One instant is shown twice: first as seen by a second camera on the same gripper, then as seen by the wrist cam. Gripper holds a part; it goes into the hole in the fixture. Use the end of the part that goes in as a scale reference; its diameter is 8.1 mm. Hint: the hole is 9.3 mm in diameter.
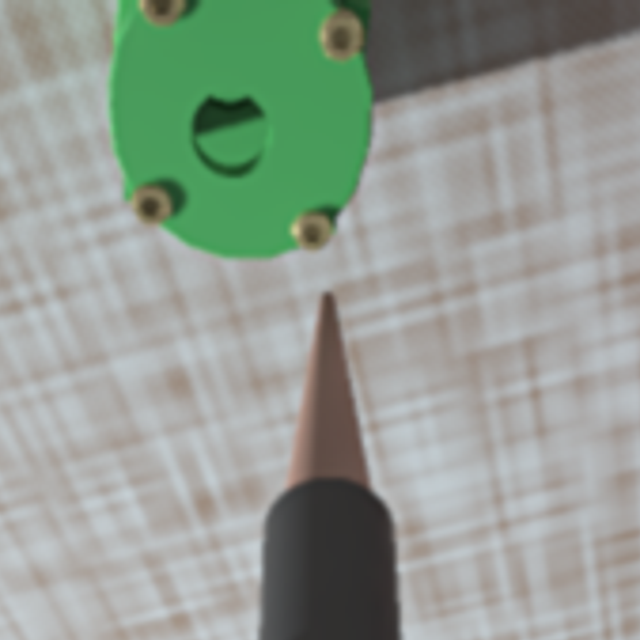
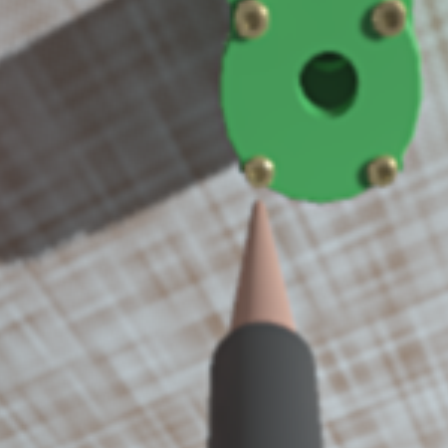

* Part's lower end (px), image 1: (327, 299)
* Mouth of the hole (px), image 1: (230, 135)
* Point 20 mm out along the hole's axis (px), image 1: (234, 209)
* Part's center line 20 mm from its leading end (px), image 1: (328, 410)
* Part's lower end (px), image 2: (258, 206)
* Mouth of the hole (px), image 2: (328, 85)
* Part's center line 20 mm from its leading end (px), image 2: (260, 282)
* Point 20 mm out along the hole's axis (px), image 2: (328, 140)
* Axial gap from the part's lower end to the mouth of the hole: 0.0386 m
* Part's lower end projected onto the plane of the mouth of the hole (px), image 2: (270, 91)
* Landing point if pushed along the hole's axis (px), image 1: (306, 142)
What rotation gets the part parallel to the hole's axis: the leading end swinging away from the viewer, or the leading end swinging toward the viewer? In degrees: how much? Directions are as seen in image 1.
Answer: 0°
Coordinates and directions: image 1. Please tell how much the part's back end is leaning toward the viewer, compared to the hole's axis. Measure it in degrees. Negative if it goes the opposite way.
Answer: 0
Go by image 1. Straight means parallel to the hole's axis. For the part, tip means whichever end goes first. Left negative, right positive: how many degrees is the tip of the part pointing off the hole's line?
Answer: 4°
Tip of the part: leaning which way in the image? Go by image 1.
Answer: Right
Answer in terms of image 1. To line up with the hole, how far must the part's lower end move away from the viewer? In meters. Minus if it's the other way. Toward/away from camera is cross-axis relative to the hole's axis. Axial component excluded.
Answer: -0.0014
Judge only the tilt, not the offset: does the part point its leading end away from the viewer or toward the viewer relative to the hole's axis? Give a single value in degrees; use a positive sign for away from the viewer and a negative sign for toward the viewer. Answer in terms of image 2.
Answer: 1
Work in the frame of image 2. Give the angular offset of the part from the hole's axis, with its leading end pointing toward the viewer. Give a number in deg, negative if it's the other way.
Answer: -1
